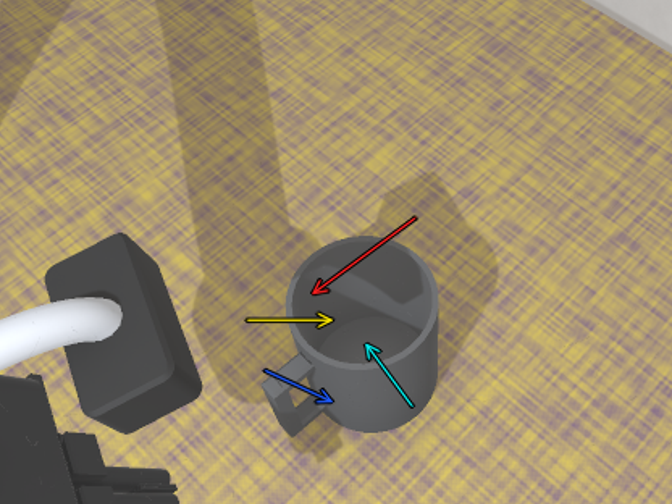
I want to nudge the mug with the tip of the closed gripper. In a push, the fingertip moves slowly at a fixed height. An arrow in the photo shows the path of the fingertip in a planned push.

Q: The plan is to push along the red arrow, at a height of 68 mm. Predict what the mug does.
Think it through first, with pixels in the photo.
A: The push goes from (415, 218) to (313, 293).
In the photo, it goes mostly left.
The center of mass is at (361, 350). Projected to the push's height, it's at (358, 330).
The push's line passes above the center of mass.
Pushing left, above the center of mass, turns it counterclockwise.
Answer: It slides, and turns counterclockwise by about 40° (seen from above).
